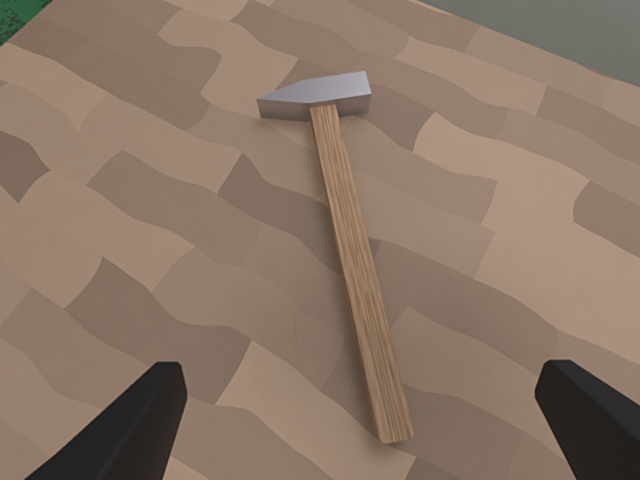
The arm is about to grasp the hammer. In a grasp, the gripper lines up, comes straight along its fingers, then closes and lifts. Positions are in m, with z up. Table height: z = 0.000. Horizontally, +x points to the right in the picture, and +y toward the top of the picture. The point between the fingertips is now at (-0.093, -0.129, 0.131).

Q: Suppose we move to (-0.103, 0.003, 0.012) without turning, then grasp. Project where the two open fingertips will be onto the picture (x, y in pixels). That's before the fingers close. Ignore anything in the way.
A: (256, 167) and (388, 166)

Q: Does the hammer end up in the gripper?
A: Yes.
